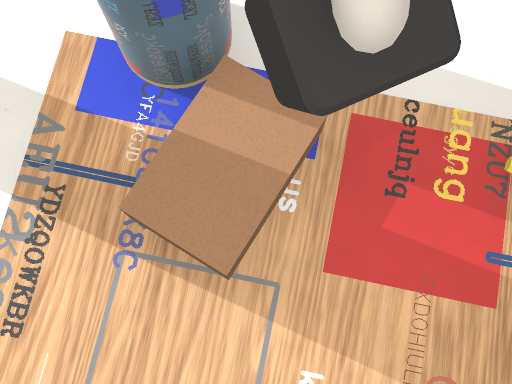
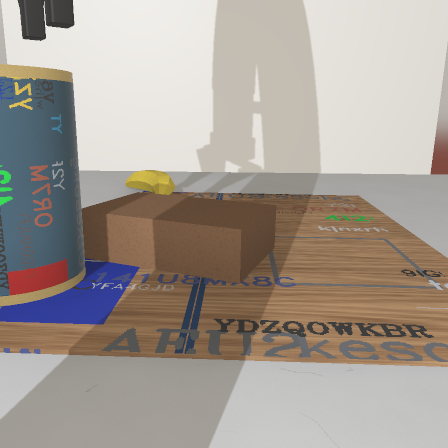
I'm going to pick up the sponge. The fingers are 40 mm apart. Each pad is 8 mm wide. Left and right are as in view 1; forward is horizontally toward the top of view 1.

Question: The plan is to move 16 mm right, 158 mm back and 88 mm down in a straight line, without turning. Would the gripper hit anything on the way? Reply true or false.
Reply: false
